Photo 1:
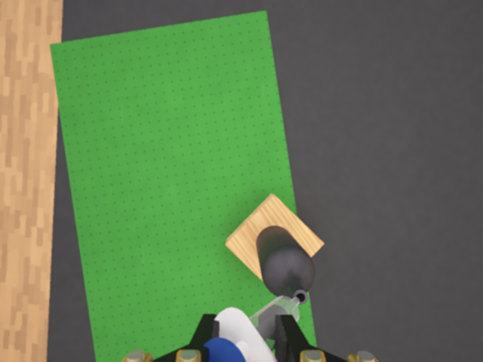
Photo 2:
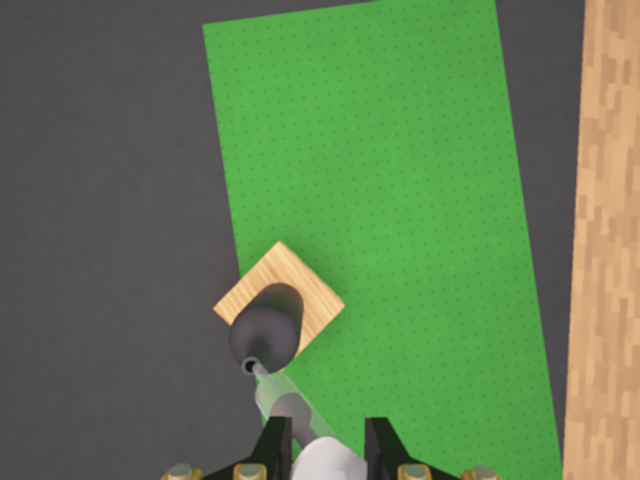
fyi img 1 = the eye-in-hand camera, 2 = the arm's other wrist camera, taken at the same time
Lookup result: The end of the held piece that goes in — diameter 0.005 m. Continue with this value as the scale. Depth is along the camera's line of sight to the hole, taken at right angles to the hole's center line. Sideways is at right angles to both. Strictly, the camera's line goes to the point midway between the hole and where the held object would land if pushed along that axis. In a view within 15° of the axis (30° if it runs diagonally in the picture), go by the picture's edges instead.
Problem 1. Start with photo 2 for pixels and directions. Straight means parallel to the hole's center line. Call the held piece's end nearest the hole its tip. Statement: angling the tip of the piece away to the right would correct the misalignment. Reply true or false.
true
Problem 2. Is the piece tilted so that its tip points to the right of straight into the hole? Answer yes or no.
no
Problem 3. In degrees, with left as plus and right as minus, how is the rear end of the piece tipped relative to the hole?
-28°
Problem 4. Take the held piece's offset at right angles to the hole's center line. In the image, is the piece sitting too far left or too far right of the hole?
Right
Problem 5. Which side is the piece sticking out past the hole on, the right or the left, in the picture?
right
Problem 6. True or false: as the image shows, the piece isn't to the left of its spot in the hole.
True
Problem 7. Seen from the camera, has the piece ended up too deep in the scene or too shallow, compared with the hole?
Too shallow
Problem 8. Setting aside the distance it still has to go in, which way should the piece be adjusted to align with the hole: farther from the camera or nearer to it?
Farther
